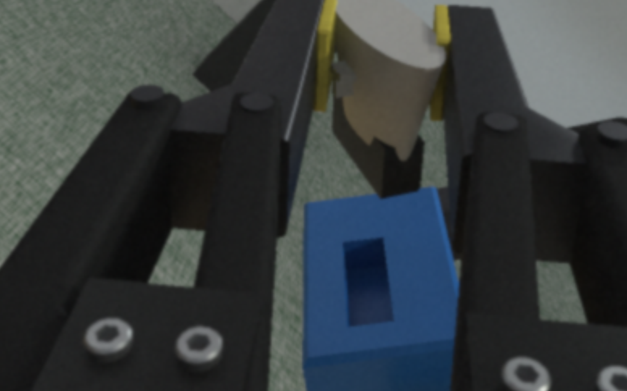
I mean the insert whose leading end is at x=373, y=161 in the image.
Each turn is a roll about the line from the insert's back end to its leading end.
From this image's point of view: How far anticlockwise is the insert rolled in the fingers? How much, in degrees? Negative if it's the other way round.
26
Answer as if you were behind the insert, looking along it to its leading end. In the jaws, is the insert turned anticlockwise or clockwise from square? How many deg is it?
Anticlockwise, 26°
